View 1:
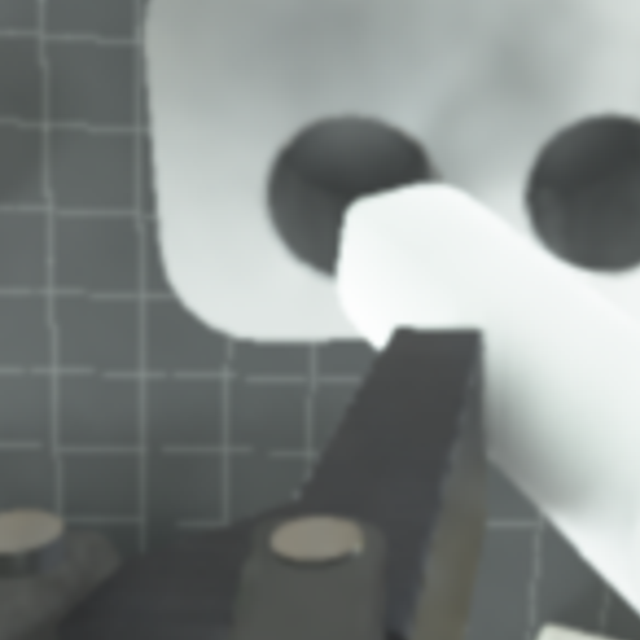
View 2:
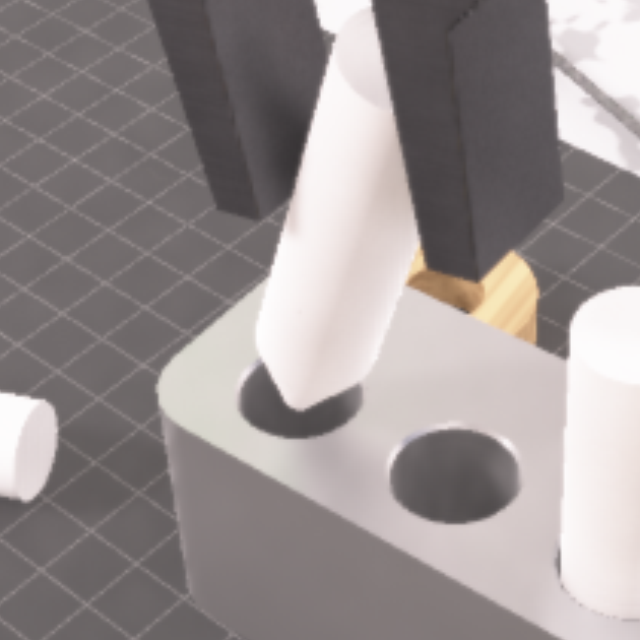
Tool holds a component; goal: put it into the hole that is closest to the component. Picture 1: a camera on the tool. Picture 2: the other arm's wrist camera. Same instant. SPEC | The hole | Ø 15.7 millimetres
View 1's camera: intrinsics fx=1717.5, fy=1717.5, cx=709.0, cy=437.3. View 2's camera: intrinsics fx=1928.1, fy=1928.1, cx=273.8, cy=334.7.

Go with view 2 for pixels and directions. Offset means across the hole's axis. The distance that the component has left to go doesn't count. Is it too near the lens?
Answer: Yes
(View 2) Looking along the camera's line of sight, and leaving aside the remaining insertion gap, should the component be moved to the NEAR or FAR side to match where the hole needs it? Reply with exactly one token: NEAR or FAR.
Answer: FAR
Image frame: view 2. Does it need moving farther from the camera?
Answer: Yes.
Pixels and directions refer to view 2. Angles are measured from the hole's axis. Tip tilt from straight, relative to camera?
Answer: 14.8° away from the camera.
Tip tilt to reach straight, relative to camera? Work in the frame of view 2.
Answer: 14.8° toward the camera.
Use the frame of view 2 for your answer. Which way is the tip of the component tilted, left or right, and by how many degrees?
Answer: Left, 12.3 degrees
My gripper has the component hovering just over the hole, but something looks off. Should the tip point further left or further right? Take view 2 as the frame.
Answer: Further right.
